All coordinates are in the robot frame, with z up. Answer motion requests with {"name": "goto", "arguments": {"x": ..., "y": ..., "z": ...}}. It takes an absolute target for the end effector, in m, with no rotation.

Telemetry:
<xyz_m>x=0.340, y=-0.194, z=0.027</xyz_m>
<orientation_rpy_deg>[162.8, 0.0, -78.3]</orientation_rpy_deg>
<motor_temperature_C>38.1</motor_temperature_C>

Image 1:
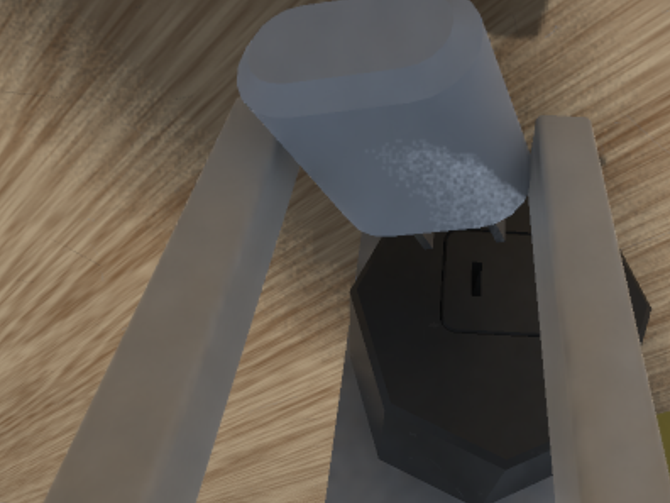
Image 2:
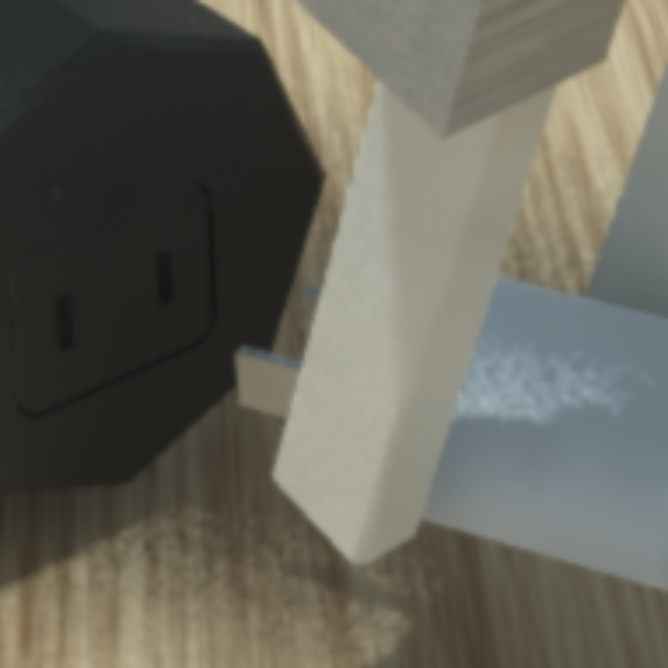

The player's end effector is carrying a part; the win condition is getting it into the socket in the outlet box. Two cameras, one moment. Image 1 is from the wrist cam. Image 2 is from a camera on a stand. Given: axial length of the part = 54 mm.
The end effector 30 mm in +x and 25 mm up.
{"name": "goto", "arguments": {"x": 0.370, "y": -0.194, "z": 0.052}}
